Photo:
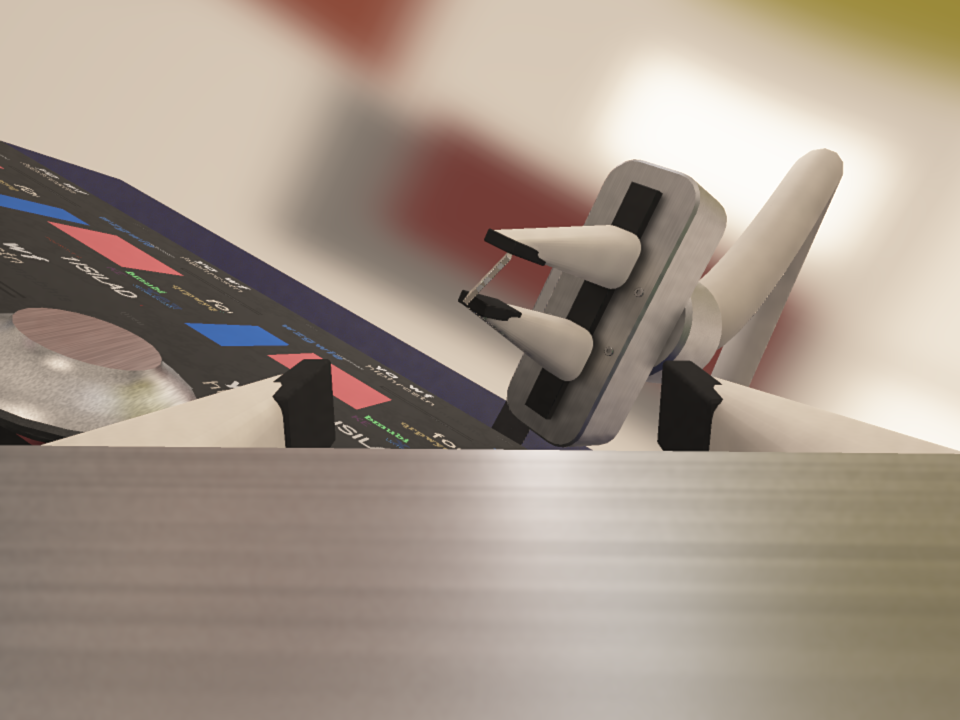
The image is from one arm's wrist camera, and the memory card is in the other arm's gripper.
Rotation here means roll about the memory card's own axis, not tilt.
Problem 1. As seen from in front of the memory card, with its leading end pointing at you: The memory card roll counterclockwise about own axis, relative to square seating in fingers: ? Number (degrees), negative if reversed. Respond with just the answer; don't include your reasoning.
-20
